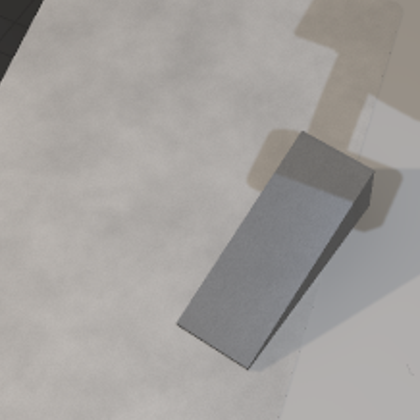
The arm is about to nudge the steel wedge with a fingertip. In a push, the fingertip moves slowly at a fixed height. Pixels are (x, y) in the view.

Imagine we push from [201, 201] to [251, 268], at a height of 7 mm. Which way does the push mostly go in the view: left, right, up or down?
down

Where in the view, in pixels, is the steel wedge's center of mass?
[293, 230]

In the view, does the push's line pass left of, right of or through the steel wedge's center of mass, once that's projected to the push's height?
Left of it

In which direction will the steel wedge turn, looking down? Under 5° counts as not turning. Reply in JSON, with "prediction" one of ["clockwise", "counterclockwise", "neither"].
{"prediction": "counterclockwise"}
